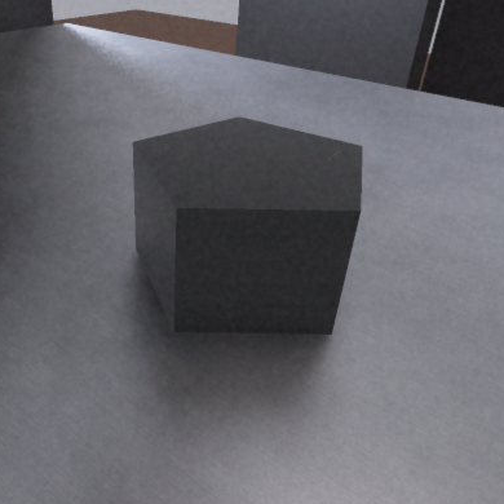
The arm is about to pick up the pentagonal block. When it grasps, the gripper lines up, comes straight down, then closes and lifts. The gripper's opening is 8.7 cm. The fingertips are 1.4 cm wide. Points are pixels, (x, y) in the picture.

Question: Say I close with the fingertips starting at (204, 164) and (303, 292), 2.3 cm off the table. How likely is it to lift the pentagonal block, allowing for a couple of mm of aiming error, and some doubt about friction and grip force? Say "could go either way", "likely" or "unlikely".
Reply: likely
